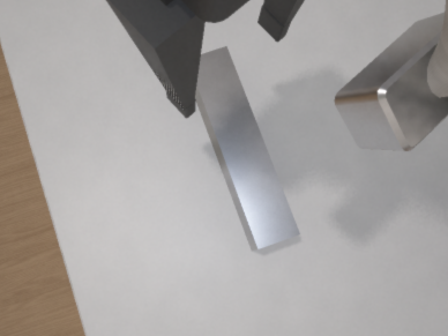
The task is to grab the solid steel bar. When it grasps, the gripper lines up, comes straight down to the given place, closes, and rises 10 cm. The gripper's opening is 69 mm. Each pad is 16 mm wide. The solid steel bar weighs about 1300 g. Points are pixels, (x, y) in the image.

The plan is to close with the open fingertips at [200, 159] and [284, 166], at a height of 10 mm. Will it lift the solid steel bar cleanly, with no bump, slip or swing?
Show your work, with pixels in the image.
Way in: clear.
The fingers overlap it by 21 mm from their tips.
Width at the pads: 43 mm
Once gripped, the pads press on it about 25° from head-on.
Weight: about 1300 g
Center of mass: [239, 150], 9 mm horizontally from the middle of where it's gripped
That's more twist than the pads can resist.
Answer: No
